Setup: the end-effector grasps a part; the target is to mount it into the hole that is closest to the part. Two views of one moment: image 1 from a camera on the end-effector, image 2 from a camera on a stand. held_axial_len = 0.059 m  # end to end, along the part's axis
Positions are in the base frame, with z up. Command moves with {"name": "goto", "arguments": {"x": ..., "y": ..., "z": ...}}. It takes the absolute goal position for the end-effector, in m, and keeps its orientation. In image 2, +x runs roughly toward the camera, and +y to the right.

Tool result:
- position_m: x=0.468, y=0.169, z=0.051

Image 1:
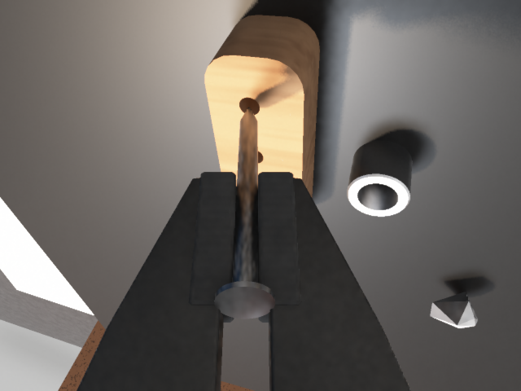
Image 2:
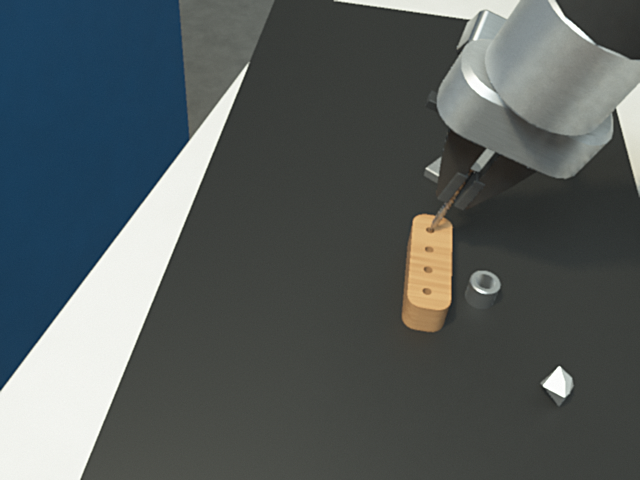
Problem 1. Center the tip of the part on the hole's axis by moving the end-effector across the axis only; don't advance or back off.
{"name": "goto", "arguments": {"x": 0.468, "y": 0.169, "z": 0.051}}
